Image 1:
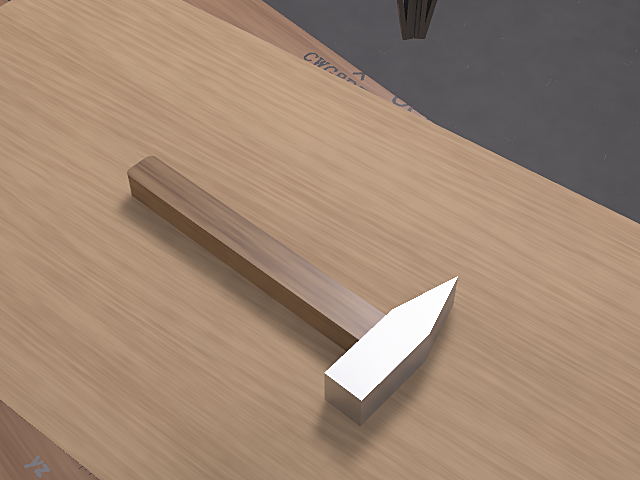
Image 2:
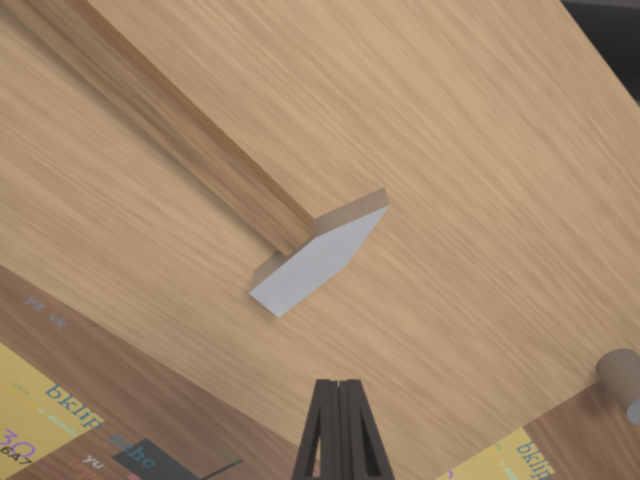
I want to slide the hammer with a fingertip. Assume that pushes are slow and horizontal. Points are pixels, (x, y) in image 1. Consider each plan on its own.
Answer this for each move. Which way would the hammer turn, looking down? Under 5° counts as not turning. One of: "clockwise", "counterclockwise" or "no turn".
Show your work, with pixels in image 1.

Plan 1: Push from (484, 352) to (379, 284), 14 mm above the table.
Center of mass: (372, 340)
Looking along the push, its line passes 32 mm right of the center of mass.
Pushing on the right turns it counterclockwise.
Answer: counterclockwise

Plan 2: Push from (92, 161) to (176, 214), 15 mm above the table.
Center of mass: (372, 340)
Looking along the push, its line passes 1 mm right of the center of mass.
That leaves almost no lever to turn it.
Answer: no turn

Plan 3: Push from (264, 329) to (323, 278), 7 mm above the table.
Center of mass: (372, 340)
Looking along the push, its line passes 51 mm left of the center of mass.
Pushing on the left turns it clockwise.
Answer: clockwise

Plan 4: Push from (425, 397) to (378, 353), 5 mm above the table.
Center of mass: (372, 340)
The line of the push goes through the center of mass.
That leaves almost no lever to turn it.
Answer: no turn
